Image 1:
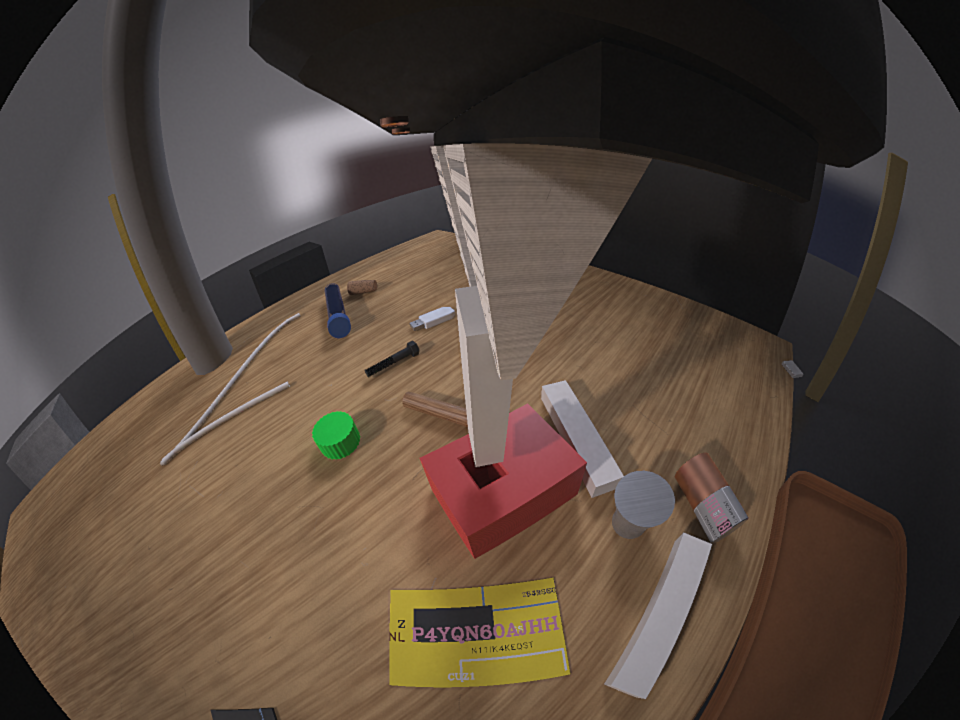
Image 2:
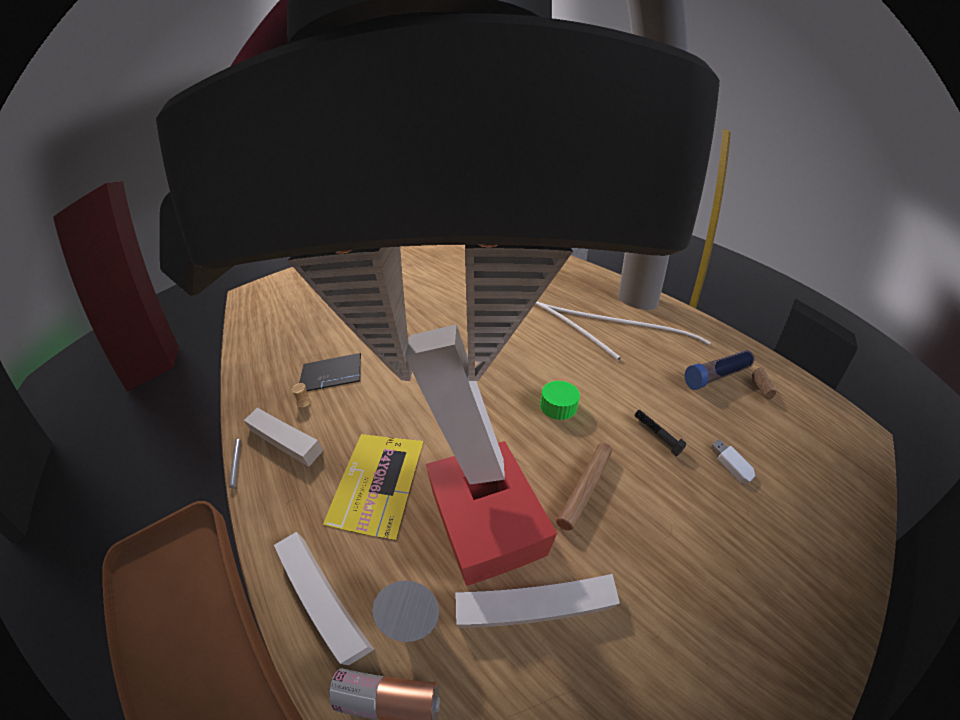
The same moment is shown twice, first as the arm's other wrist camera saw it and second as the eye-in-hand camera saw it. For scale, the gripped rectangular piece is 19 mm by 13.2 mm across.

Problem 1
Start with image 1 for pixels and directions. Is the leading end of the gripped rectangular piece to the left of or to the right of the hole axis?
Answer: Right

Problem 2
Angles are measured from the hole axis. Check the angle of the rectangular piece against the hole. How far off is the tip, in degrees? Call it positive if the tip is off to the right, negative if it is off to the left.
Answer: -2°

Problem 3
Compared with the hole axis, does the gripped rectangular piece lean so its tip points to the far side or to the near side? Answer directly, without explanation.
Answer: Far side

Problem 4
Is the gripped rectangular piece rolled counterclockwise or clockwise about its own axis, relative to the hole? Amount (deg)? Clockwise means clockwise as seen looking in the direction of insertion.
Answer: 20° clockwise

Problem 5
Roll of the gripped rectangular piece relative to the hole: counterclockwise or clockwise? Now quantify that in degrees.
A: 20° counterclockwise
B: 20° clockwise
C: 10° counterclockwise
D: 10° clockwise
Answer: B
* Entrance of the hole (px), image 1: x=482, y=465
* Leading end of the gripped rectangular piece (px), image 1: x=485, y=446
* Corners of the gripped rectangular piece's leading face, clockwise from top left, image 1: x=468, y=431, x=494, y=426, x=503, y=461, x=475, y=467
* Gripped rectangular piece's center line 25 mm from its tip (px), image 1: x=485, y=422
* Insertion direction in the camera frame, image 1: [0.08, 0.77, 0.63]
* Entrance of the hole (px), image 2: x=486, y=483
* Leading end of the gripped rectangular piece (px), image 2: x=486, y=471
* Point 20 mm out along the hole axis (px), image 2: x=486, y=463
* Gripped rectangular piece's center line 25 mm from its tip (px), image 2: x=475, y=444
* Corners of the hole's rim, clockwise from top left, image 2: x=464, y=478, x=498, y=467, x=509, y=487, x=473, y=499
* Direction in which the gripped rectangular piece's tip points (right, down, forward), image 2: [0.25, 0.76, 0.60]
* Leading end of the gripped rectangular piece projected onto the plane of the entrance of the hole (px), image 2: x=487, y=487
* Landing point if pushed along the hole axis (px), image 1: x=487, y=464

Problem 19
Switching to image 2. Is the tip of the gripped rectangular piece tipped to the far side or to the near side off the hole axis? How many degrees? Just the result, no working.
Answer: 1° to the far side

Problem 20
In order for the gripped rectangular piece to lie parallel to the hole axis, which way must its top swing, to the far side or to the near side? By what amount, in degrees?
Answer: 1° to the far side
